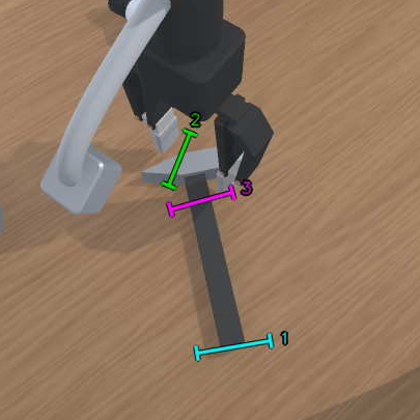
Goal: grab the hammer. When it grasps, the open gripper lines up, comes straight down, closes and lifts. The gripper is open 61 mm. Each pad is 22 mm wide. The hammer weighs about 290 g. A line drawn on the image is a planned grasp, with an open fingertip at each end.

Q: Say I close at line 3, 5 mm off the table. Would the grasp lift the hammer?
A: Yes
